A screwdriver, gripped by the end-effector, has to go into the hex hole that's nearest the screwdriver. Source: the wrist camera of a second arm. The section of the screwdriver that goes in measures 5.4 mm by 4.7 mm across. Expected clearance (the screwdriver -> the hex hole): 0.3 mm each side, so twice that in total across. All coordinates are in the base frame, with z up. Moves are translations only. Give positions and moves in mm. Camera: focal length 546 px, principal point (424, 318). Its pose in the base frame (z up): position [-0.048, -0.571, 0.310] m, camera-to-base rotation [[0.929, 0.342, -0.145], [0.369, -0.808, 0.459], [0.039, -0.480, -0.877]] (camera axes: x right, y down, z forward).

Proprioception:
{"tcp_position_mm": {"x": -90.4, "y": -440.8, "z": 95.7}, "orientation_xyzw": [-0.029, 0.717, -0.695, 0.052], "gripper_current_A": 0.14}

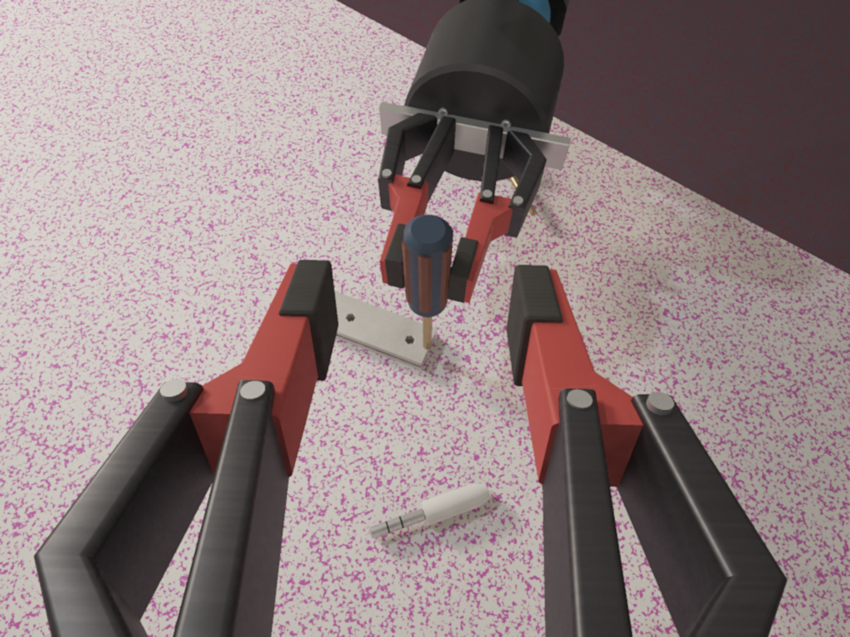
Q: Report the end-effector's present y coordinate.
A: -440.8 mm
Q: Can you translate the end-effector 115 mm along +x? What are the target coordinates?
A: {"x": 24.6, "y": -440.8, "z": 95.7}
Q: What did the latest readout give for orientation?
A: [-0.029, 0.717, -0.695, 0.052]
